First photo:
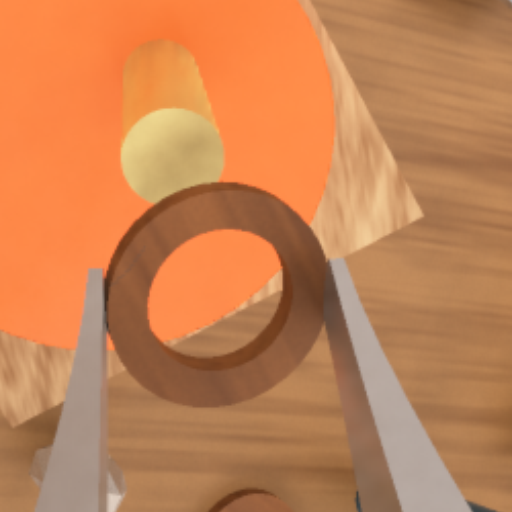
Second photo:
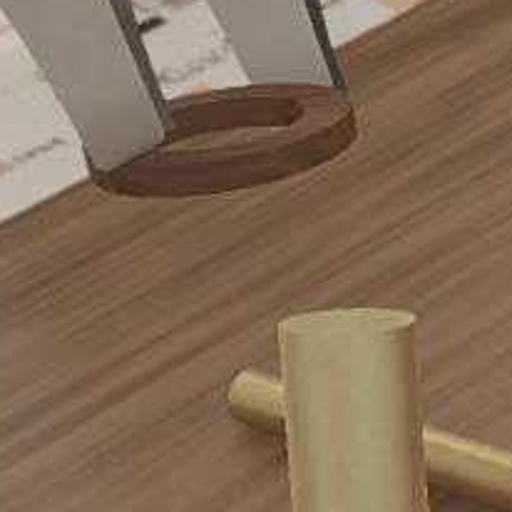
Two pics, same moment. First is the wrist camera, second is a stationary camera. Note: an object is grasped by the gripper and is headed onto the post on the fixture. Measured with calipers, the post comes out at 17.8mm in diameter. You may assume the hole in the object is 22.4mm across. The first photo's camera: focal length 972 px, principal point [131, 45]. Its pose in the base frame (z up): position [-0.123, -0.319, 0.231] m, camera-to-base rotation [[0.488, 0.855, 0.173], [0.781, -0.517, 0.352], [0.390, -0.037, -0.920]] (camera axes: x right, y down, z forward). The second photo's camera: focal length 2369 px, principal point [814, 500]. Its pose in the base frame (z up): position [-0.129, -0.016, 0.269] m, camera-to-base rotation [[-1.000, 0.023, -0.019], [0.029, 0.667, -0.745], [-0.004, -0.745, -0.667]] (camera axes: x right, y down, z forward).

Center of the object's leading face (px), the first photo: [213, 289]
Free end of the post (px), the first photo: [172, 158]
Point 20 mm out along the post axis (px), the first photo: [178, 198]
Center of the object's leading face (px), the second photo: [225, 153]
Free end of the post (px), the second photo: [347, 321]
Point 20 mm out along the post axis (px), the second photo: [336, 168]
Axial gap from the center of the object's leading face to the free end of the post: 22.0 mm
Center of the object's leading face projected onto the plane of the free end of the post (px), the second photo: [239, 320]
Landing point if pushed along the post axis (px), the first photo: [202, 233]
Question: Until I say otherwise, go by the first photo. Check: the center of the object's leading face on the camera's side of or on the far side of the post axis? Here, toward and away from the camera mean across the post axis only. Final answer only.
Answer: Far side
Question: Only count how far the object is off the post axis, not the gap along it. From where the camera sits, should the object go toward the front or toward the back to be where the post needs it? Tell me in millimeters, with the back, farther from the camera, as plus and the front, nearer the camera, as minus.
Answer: -14.5 mm
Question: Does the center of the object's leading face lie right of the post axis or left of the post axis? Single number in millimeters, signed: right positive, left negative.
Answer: 2.8
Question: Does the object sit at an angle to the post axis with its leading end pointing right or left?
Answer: Left
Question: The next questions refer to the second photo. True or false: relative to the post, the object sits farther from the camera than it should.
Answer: True
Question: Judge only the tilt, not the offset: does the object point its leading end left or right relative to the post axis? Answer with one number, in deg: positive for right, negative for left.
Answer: 7
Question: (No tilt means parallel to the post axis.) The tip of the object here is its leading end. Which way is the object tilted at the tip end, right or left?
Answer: Right
